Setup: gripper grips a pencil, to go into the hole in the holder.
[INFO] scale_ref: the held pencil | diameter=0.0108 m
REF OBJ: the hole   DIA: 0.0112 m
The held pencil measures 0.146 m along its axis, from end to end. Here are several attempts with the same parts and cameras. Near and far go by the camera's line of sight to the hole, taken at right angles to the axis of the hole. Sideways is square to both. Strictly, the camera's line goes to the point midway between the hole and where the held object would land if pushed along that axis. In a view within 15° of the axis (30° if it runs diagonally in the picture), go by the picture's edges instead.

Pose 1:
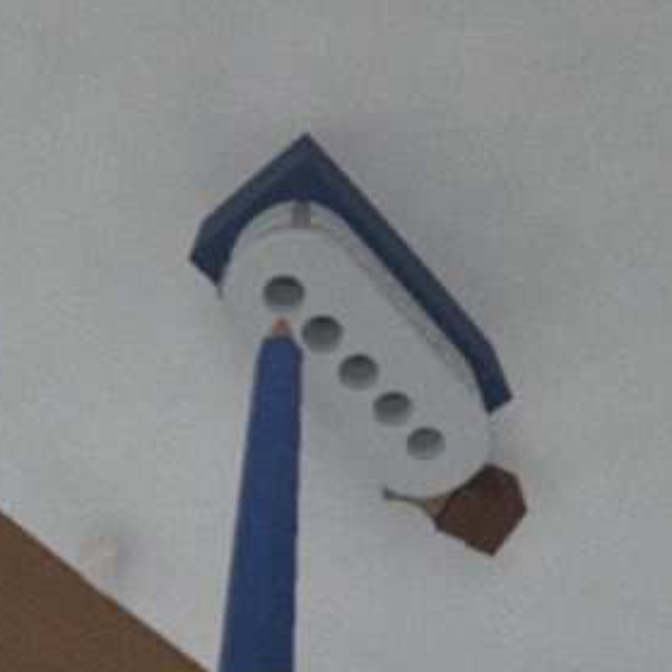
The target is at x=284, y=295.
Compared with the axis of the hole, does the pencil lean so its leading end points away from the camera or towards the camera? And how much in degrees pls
0°
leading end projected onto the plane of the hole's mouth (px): x=284, y=295
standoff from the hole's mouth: 12.5 mm

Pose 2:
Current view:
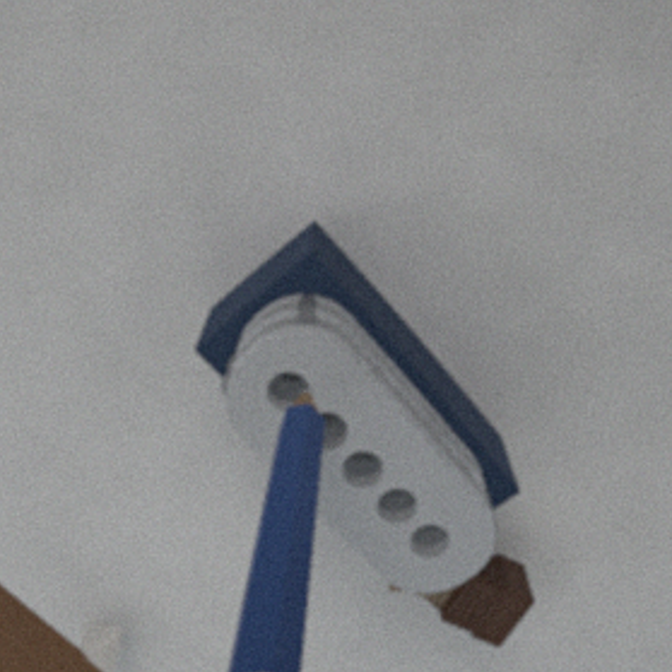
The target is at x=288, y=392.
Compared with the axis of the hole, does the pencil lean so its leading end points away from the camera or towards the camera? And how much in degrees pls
4° away
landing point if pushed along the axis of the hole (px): x=307, y=389
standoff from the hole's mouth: 0.9 mm

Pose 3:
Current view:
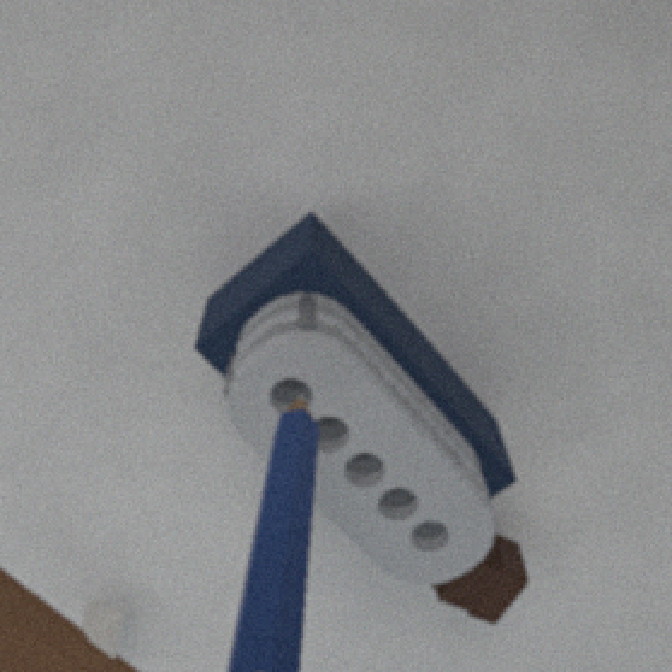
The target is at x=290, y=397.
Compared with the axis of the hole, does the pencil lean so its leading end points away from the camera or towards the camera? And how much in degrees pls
9° away
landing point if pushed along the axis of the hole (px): x=301, y=393
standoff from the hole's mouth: 1.6 mm

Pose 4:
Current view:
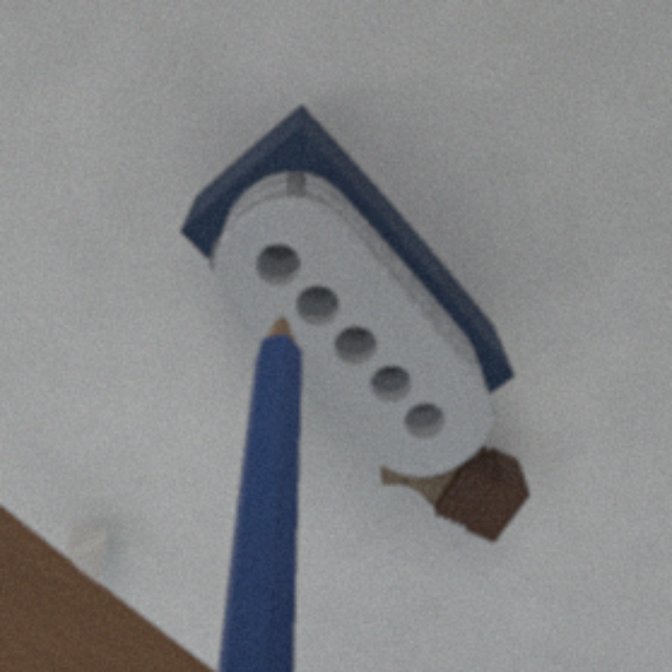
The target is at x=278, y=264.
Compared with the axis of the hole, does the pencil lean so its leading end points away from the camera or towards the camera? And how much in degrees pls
0°
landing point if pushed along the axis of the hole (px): x=283, y=301
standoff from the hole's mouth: 8.6 mm

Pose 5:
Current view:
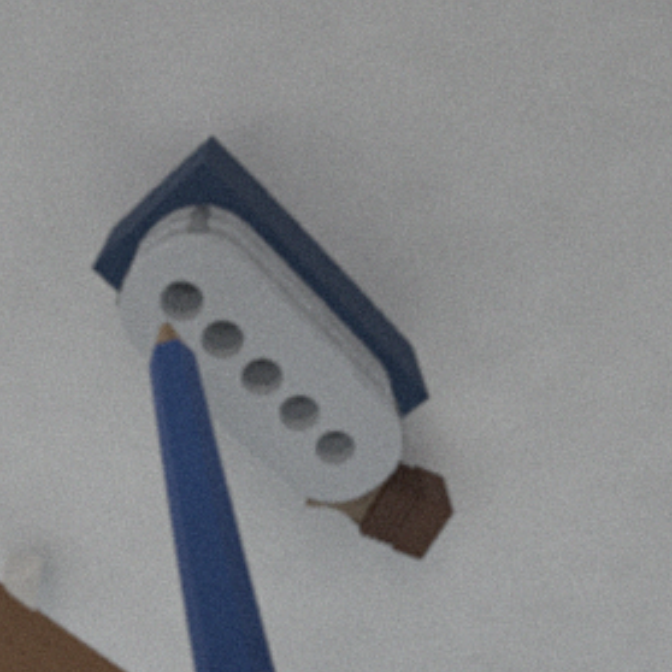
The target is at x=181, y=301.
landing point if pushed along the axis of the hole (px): x=168, y=305
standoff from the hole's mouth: 9.5 mm

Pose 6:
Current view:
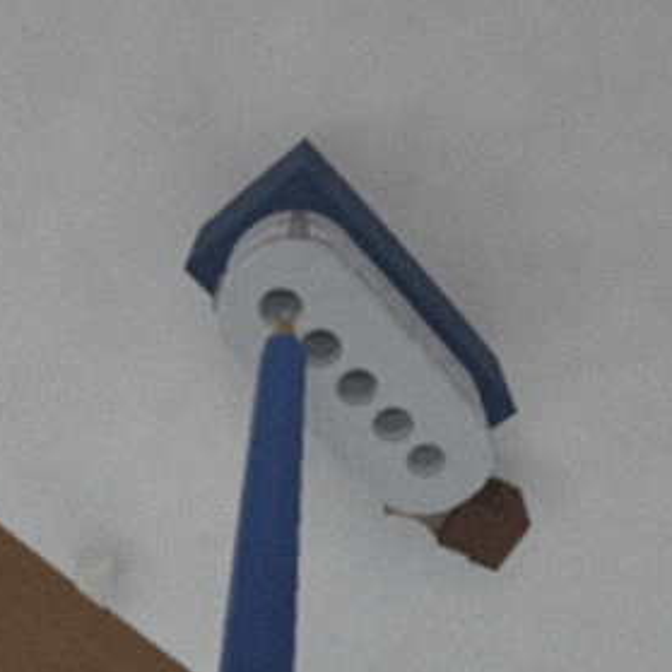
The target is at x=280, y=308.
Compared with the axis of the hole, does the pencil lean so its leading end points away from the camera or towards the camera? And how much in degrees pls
0°
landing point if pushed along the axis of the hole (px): x=287, y=306
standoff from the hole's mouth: 4.2 mm

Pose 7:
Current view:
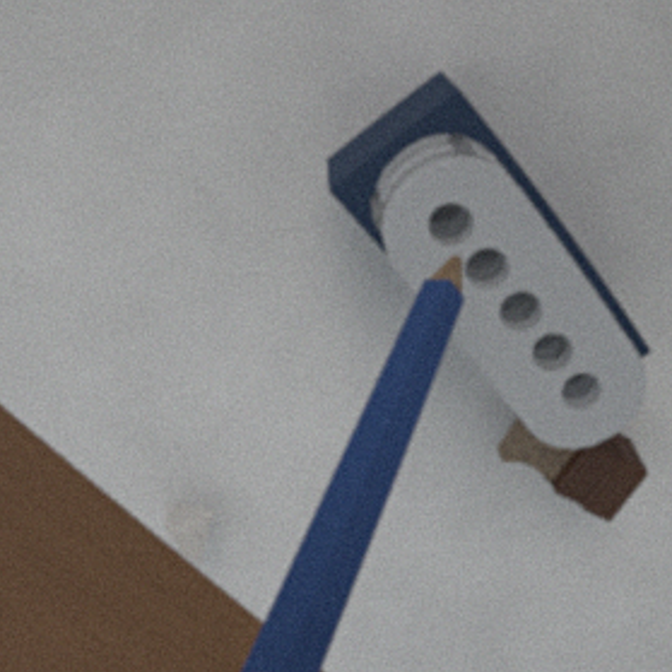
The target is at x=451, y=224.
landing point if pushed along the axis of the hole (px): x=452, y=232
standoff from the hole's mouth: 13.9 mm

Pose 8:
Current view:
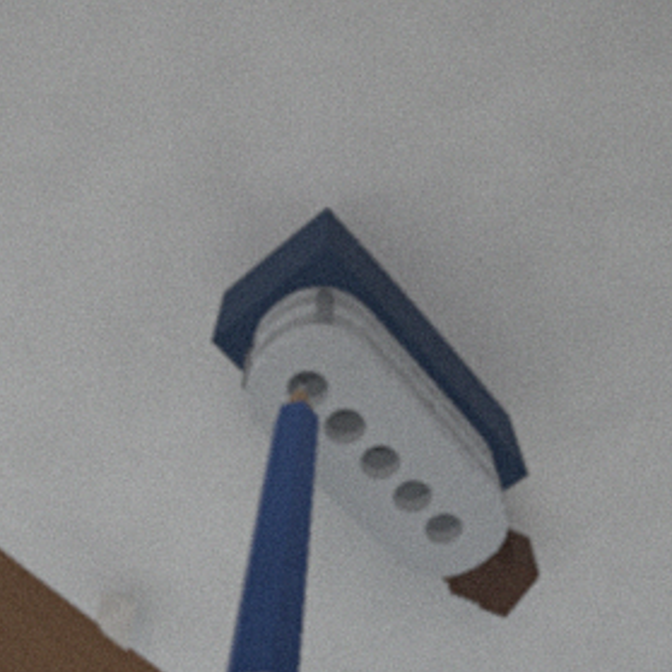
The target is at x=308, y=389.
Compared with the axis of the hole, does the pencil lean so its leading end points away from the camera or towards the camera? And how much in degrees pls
8° away
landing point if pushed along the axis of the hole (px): x=301, y=378
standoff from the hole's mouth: 5.0 mm
